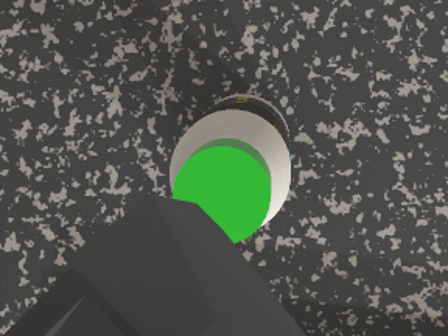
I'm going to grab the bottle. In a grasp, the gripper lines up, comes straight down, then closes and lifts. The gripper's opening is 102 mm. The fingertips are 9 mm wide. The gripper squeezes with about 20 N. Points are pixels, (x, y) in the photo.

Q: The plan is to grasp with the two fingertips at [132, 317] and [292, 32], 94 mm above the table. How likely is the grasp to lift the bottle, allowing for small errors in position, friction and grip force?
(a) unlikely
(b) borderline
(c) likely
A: c
